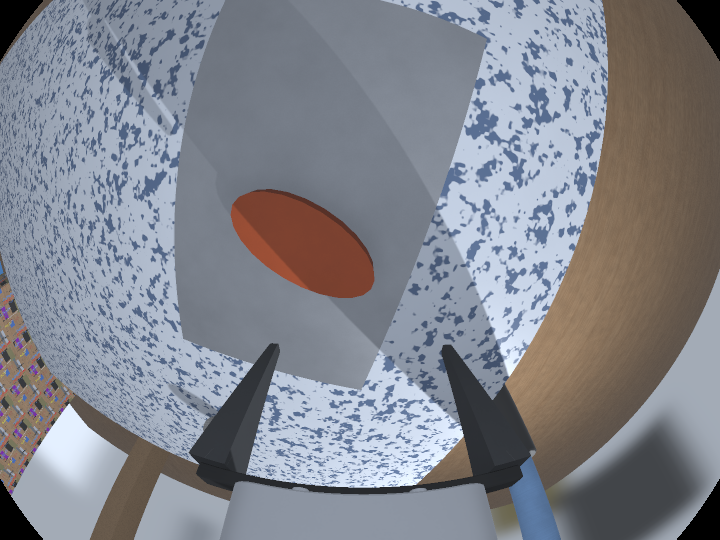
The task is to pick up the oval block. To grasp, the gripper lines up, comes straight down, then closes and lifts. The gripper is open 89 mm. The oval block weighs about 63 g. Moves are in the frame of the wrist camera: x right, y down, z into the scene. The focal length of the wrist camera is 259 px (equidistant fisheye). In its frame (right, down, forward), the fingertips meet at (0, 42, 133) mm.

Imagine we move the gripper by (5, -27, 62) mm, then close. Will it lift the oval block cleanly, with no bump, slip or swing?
No

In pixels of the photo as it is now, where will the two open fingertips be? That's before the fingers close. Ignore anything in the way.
(308, 290) and (425, 291)
